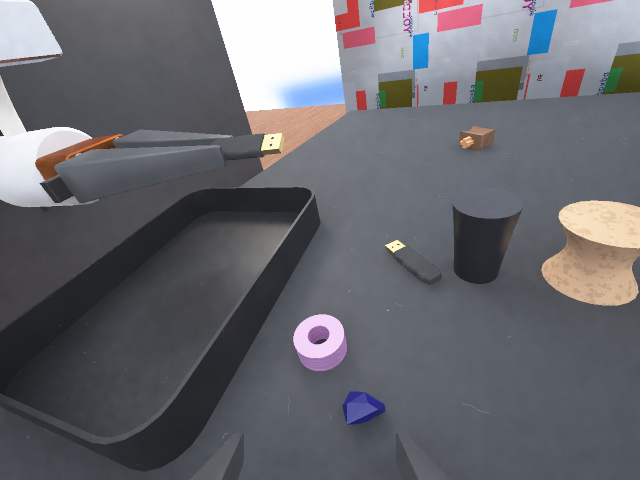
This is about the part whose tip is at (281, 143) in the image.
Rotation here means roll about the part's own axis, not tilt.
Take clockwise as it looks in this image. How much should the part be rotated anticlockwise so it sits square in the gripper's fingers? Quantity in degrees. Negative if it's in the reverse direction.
-30

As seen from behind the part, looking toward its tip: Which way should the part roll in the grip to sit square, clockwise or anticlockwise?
anticlockwise
